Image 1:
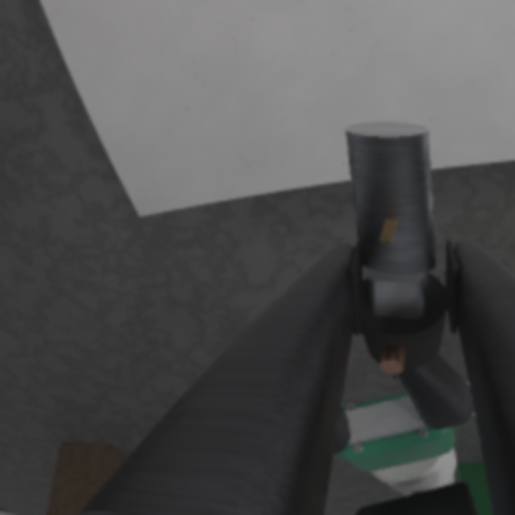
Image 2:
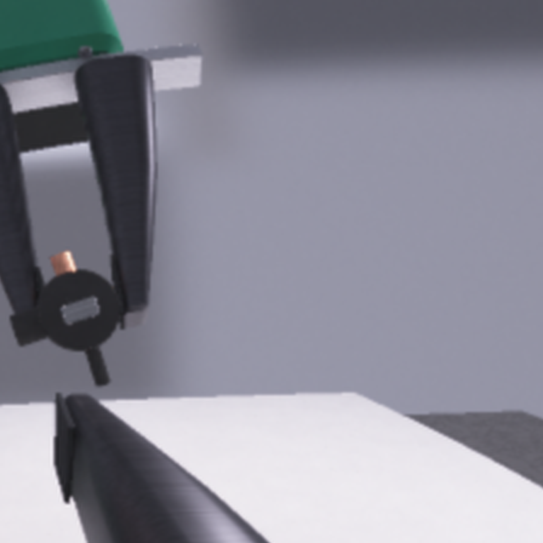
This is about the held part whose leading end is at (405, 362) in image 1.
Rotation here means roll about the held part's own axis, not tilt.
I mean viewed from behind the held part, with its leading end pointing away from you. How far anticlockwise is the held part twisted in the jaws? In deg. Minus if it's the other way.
-10

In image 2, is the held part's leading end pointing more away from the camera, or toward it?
toward
